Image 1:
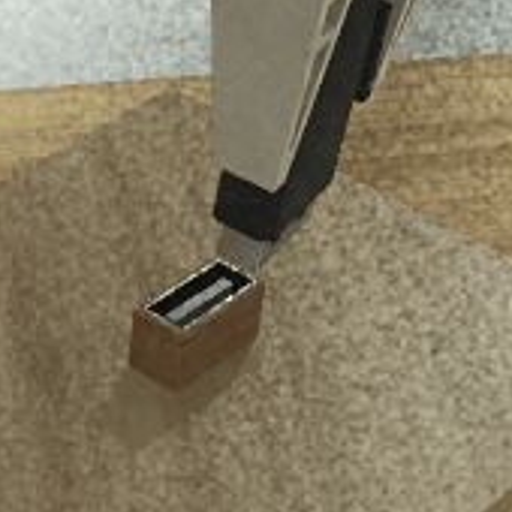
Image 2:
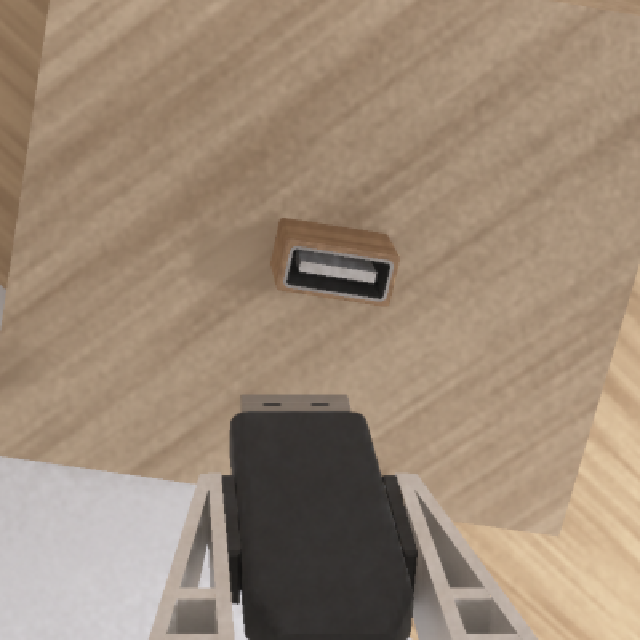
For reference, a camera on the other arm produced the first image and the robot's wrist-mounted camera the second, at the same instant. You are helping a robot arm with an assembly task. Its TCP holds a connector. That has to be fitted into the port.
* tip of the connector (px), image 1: [263, 235]
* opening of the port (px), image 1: [200, 294]
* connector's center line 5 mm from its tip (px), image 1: [270, 207]
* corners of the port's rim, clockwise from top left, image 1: [145, 308], [219, 261], [254, 280], [181, 329]
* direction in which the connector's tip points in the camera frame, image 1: [-0.13, 0.76, 0.64]
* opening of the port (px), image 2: [338, 274]
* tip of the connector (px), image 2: [293, 410]
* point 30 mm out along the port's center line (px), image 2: [371, 358]
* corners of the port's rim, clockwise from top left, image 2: [293, 248], [391, 263], [382, 299], [285, 284]
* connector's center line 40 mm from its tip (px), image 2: [327, 607]
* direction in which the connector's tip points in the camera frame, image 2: [0.00, -0.33, 0.94]
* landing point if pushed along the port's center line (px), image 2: [277, 343]
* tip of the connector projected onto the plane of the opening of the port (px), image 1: [245, 361]

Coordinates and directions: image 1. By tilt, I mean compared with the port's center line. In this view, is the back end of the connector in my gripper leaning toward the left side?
No

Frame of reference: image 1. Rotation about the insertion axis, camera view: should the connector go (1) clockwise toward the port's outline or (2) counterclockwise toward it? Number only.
1

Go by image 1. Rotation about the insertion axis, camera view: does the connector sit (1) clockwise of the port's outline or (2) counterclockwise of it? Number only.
2

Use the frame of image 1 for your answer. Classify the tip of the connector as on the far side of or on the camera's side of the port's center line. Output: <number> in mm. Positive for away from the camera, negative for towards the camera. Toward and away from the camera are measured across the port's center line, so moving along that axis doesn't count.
-14.6

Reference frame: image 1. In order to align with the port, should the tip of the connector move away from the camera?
yes

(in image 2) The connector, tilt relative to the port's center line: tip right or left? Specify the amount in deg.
right, 2.2 degrees

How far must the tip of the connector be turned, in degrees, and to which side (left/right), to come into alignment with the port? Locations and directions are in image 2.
2.2 degrees, left
